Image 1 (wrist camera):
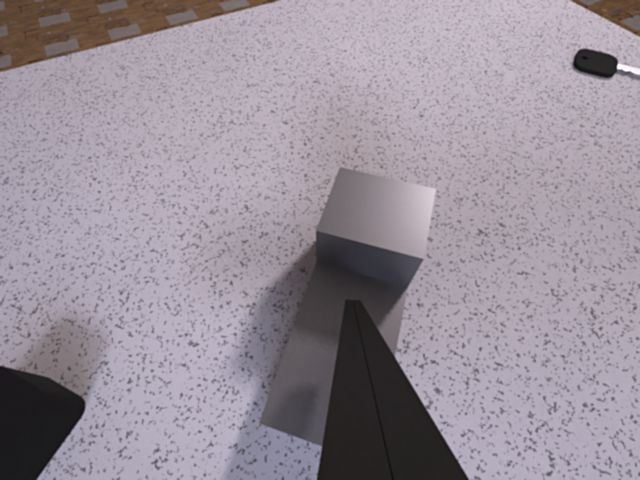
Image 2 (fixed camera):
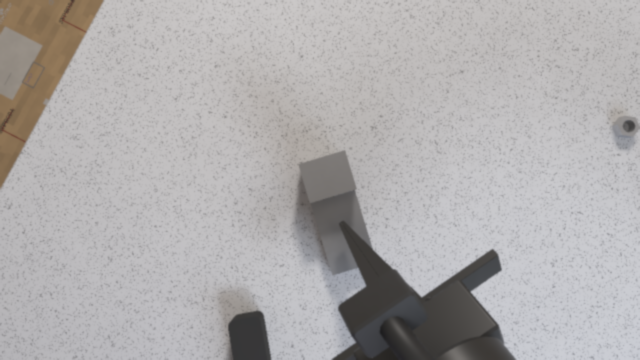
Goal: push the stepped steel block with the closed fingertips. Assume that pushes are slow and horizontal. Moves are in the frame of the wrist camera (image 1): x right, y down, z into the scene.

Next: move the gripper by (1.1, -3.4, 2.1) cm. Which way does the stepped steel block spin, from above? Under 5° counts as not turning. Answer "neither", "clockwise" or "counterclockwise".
neither

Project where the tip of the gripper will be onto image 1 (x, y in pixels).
(376, 209)

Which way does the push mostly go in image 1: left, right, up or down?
up

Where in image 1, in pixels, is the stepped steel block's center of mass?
(358, 283)

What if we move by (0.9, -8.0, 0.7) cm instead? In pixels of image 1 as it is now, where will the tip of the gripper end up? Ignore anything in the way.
(375, 68)

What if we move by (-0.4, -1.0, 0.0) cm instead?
(338, 281)
